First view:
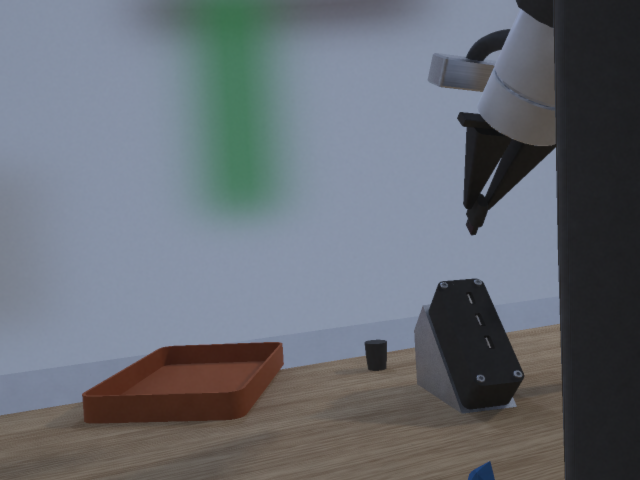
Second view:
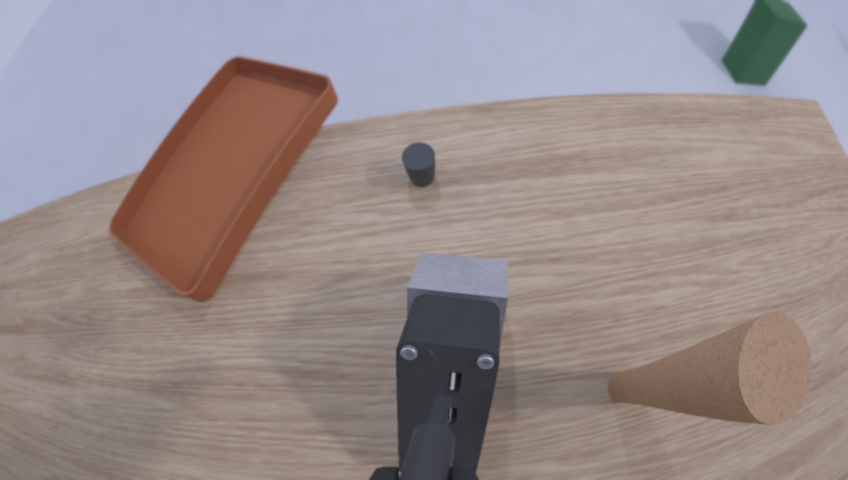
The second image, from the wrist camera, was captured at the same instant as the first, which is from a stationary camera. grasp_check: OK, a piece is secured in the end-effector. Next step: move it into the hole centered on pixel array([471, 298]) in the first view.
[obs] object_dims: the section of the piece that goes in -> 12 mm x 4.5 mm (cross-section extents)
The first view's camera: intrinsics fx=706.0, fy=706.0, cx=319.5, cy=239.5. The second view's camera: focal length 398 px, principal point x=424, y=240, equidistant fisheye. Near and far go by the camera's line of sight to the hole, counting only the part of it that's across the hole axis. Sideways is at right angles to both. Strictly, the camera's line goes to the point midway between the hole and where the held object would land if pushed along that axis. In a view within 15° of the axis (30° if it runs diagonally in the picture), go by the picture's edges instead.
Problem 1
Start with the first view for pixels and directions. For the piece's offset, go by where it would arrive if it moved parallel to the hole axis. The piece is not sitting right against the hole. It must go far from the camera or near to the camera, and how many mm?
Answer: Near to the camera, by 27.1 mm.

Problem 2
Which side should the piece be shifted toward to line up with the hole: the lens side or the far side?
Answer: the lens side

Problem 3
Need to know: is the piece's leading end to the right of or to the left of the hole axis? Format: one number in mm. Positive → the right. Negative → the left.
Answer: -20.4

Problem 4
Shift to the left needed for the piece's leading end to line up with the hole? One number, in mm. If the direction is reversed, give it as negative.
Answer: -20.4

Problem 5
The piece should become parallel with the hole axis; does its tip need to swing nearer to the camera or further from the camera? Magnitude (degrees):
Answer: nearer, 1 degree

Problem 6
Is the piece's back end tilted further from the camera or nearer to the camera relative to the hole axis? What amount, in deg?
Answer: nearer, 1 degree

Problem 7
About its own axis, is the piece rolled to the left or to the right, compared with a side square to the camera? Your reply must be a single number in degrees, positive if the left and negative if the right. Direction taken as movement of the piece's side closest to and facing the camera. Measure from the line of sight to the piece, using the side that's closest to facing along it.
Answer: -34
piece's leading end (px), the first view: x=470, y=229
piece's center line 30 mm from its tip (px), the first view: x=479, y=203
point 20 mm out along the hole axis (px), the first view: x=477, y=282
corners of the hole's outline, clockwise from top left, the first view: x=465, y=292, x=471, y=291, x=476, y=304, x=470, y=304
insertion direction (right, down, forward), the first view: [-0.11, 0.68, 0.73]
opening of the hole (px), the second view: x=454, y=383
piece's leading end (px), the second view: x=442, y=410
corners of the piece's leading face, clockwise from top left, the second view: x=434, y=394, x=451, y=396, x=449, y=424, x=433, y=422
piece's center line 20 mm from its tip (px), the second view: x=428, y=470
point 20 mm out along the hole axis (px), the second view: x=448, y=419
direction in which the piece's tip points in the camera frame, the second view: [0.20, -0.41, 0.89]
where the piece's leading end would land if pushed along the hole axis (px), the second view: x=458, y=316
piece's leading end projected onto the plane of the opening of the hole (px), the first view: x=456, y=266

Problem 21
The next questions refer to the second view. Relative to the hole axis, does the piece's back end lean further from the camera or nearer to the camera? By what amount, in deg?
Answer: 0 degrees
